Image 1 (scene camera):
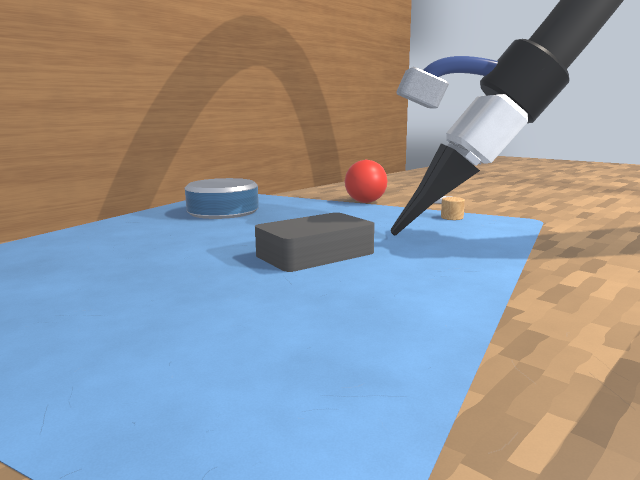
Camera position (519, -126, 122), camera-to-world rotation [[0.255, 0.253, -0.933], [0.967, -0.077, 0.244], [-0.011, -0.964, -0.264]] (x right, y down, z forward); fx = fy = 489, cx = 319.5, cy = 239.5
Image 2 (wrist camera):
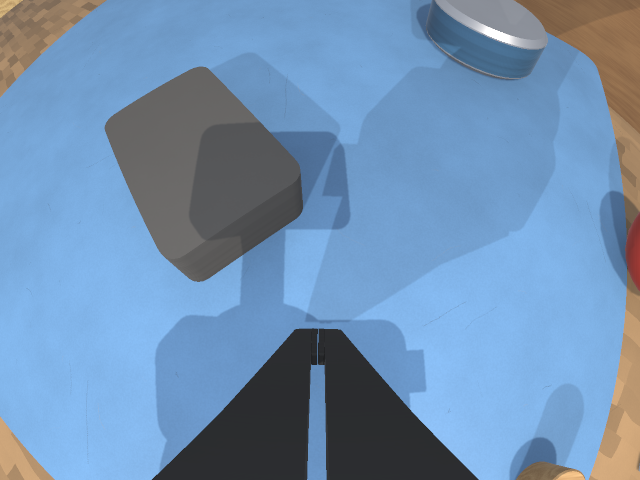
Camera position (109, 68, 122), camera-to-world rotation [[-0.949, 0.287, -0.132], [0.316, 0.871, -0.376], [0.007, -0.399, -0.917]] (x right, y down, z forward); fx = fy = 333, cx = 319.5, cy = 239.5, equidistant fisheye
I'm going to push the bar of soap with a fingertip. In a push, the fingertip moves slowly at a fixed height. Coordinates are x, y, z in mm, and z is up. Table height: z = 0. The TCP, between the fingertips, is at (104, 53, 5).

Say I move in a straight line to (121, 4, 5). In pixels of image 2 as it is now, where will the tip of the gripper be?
(239, 226)

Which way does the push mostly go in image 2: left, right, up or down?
up

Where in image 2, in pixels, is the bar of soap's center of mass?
(194, 160)

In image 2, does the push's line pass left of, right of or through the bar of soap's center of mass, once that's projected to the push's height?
Through it

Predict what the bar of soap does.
It slides along with almost no turn.
